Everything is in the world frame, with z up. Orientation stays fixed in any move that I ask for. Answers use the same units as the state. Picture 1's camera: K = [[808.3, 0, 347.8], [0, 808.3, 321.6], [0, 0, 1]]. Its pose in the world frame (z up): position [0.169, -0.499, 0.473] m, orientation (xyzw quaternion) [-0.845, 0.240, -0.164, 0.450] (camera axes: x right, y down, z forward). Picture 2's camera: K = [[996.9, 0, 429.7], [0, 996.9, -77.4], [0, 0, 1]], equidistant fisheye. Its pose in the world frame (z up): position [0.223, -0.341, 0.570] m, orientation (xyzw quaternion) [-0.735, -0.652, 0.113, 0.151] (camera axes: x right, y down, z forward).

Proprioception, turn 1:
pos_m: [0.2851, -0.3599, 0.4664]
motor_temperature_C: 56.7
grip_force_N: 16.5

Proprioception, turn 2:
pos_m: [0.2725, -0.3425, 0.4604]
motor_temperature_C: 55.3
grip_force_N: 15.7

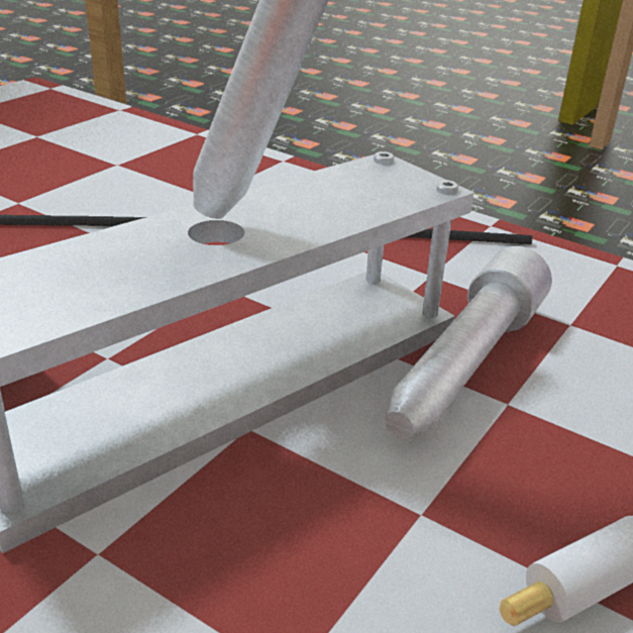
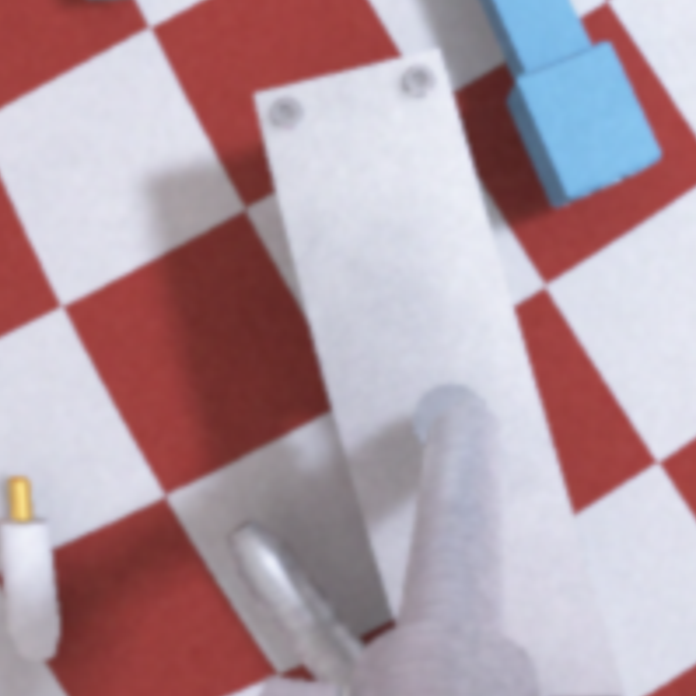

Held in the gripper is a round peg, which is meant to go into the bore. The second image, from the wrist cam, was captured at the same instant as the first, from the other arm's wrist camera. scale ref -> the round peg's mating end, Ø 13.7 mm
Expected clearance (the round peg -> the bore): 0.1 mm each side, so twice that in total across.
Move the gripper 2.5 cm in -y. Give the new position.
[0.2725, -0.3675, 0.4604]
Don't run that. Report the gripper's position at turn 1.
[0.2851, -0.3599, 0.4664]
